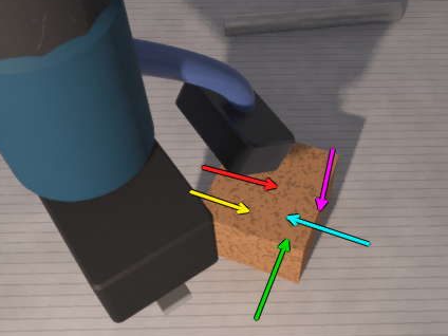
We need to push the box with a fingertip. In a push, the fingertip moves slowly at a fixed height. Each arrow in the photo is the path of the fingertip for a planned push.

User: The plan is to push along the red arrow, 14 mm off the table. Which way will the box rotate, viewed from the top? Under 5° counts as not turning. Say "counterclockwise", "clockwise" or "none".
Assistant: clockwise
